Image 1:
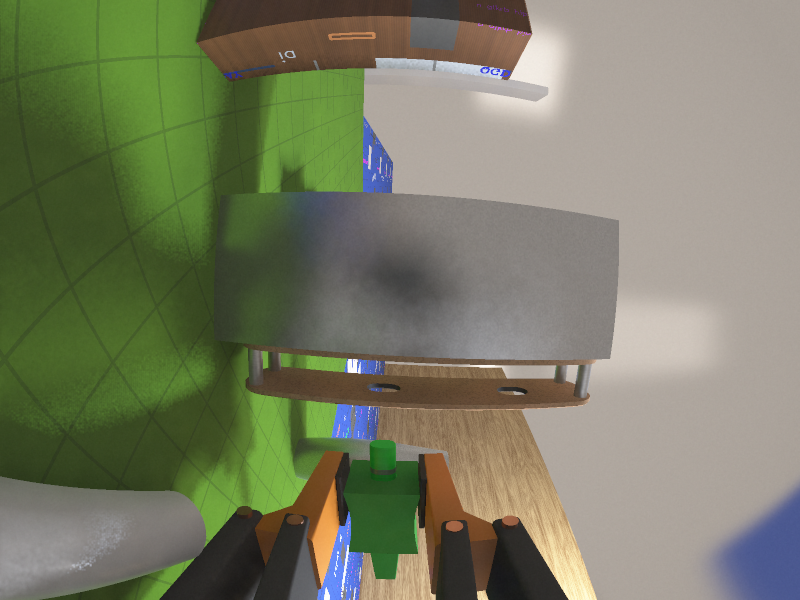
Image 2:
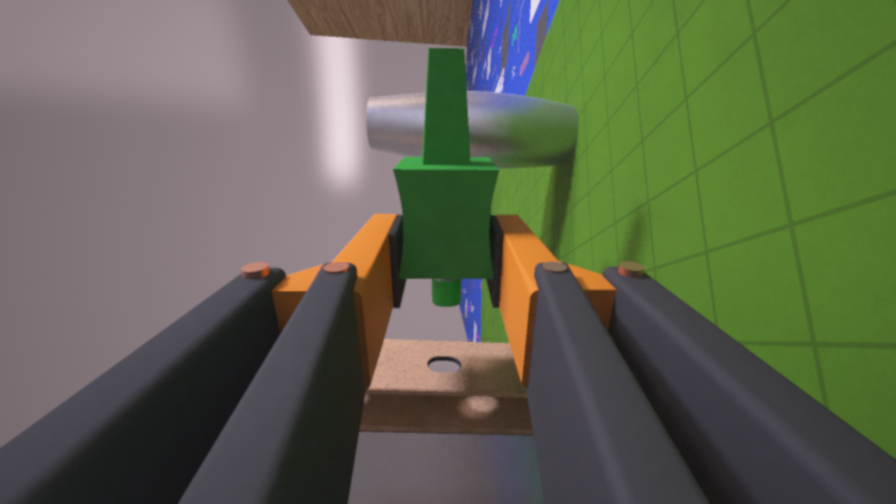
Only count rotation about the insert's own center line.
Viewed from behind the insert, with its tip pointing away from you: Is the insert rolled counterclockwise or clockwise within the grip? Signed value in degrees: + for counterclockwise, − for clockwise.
0
